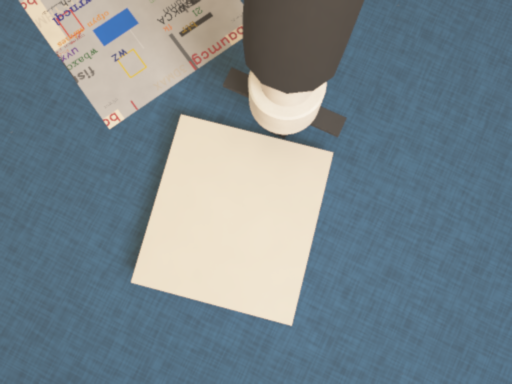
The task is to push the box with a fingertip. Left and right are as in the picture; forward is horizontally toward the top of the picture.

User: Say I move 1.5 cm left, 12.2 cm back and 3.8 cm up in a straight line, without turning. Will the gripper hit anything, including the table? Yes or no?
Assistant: Yes
